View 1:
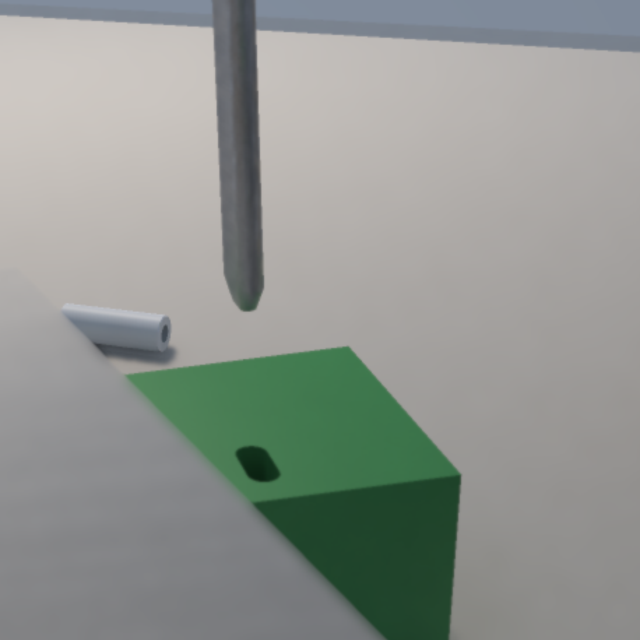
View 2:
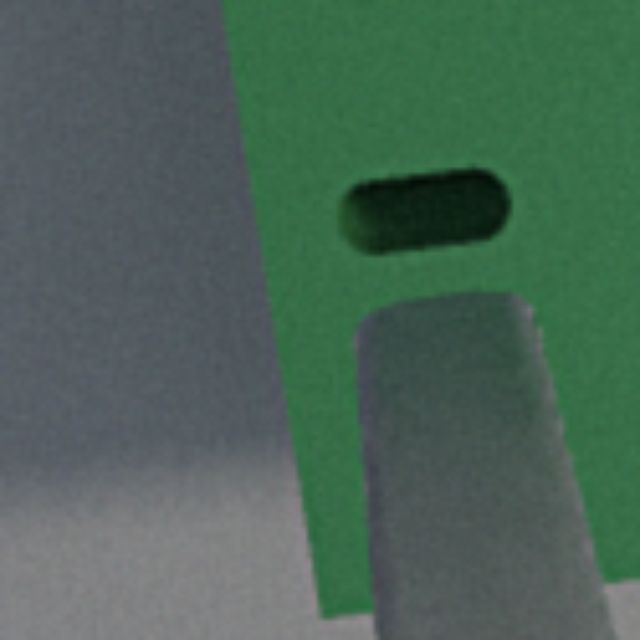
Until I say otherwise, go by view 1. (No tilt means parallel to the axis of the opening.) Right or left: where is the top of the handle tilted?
left

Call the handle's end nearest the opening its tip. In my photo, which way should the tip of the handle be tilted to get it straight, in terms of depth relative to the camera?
Away from the camera

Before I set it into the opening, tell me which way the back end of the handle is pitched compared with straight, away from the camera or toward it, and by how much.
Away from the camera by 2°

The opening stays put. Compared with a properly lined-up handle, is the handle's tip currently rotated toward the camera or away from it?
The tip is rotated 2° toward the camera.

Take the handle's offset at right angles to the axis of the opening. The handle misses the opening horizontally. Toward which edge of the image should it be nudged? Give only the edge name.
right
